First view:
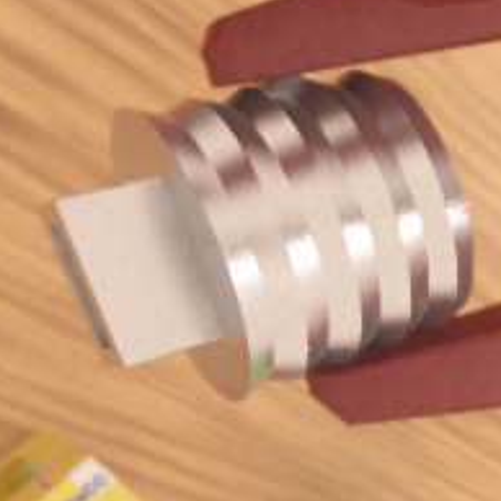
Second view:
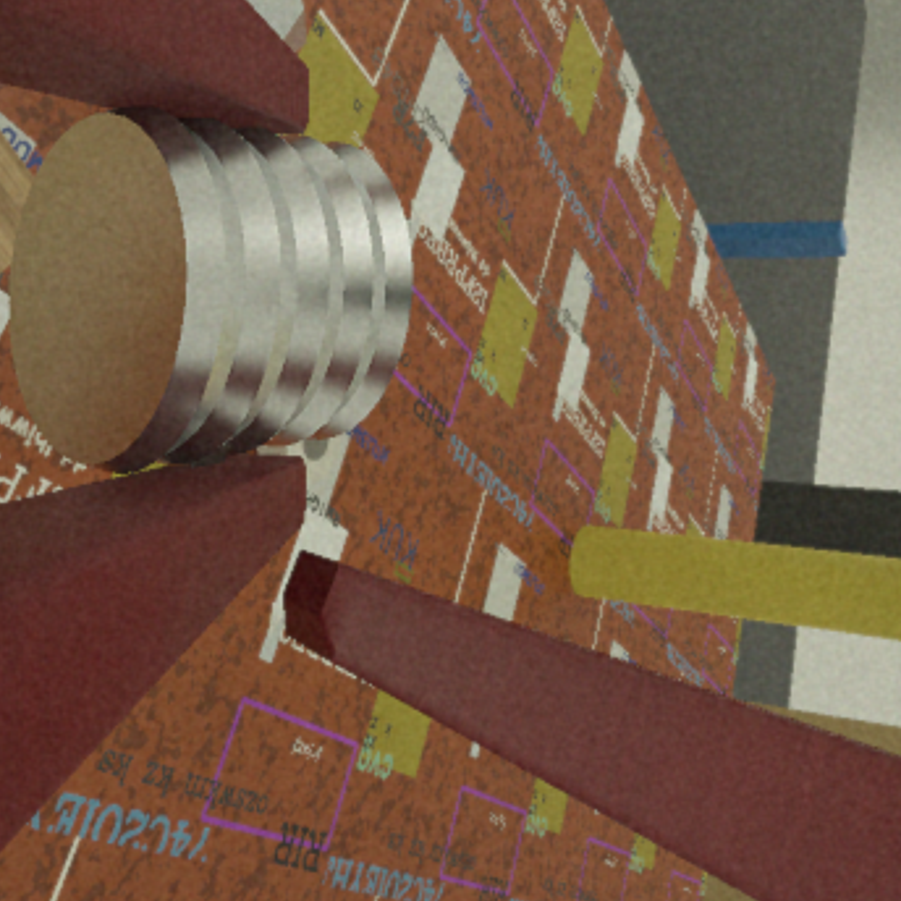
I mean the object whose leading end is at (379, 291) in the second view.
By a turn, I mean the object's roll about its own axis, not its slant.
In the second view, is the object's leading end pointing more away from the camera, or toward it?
away

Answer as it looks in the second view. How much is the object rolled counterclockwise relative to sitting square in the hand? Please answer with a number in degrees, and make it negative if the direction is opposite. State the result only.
-6.8

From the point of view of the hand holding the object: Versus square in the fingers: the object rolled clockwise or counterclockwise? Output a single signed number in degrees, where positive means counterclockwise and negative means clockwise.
-6.8
